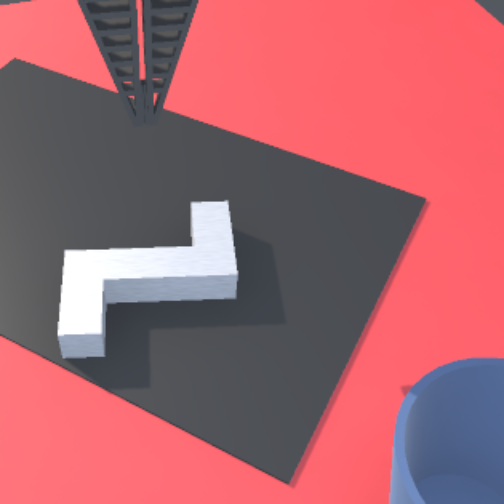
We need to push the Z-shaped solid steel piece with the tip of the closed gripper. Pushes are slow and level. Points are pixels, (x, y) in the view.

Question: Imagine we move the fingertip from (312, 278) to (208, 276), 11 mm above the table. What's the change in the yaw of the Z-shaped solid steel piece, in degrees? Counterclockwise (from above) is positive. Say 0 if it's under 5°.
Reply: 0
